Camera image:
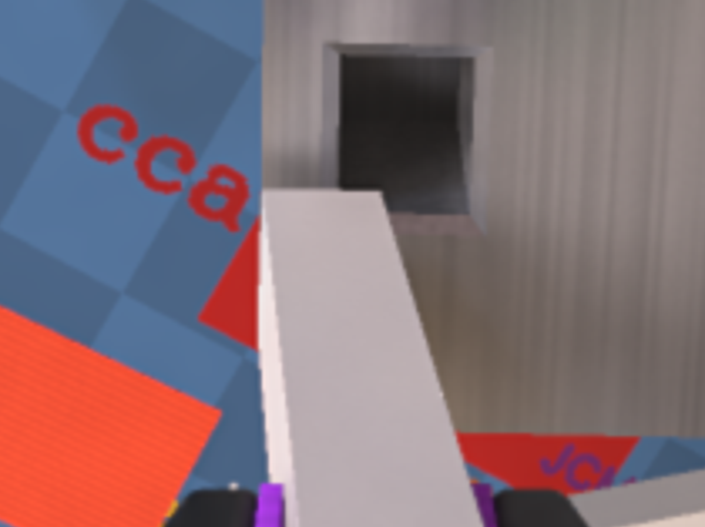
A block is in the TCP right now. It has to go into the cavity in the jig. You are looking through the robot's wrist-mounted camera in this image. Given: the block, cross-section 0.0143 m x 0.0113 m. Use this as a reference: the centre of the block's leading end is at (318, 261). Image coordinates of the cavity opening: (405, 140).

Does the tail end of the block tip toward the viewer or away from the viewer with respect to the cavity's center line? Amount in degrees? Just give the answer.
3 degrees toward

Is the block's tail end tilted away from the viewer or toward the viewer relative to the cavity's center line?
Toward

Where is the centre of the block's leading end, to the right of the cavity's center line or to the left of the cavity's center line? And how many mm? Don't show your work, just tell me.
8 mm left

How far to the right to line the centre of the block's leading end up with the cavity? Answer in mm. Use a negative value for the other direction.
8

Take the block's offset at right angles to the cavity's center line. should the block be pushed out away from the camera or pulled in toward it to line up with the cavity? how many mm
pulled in toward the camera, 11 mm

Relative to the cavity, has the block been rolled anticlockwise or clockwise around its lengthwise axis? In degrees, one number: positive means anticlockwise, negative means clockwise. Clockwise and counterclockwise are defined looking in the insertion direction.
-1

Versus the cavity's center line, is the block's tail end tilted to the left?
No

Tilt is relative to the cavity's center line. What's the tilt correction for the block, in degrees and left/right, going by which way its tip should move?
5° right

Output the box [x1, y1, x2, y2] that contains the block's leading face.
[257, 188, 379, 332]

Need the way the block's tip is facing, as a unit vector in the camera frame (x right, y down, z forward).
[-0.08, -0.20, 0.98]

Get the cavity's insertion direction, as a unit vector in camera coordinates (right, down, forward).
[0.00, -0.26, 0.97]

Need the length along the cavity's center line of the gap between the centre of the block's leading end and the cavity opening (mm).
6

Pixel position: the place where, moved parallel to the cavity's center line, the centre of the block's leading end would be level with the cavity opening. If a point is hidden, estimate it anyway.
(320, 240)

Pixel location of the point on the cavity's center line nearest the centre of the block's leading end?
(406, 159)
